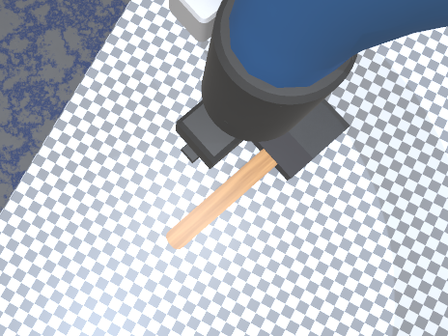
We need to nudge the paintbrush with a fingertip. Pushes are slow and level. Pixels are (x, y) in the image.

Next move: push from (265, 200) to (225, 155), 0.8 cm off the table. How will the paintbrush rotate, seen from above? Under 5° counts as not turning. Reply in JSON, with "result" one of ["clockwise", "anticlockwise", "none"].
{"result": "clockwise"}
